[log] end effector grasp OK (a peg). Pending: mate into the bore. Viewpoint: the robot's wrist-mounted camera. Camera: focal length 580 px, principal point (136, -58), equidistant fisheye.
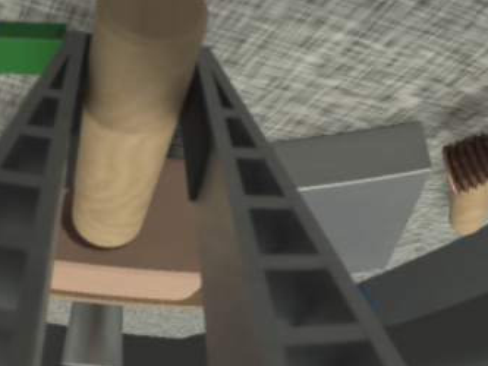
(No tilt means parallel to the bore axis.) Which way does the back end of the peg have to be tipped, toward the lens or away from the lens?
Toward the lens
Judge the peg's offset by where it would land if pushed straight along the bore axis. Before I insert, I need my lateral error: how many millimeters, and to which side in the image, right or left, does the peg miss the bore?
2 mm, right
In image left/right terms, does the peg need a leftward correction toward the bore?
Yes
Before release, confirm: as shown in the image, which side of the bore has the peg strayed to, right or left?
Right
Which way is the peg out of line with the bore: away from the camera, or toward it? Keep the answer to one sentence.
It is out of line toward the camera.
